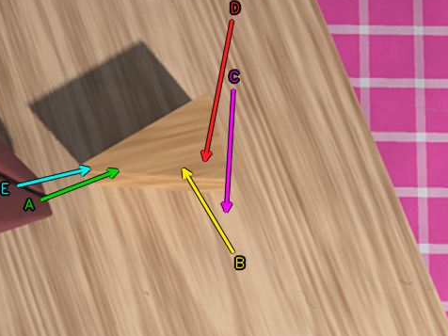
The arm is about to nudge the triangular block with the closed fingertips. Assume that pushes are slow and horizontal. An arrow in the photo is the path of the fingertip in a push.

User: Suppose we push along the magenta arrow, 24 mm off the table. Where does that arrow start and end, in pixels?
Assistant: From (233, 90) to (226, 210)

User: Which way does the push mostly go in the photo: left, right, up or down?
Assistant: down

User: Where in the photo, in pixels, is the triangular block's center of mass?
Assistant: (174, 157)

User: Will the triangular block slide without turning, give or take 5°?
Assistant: No.
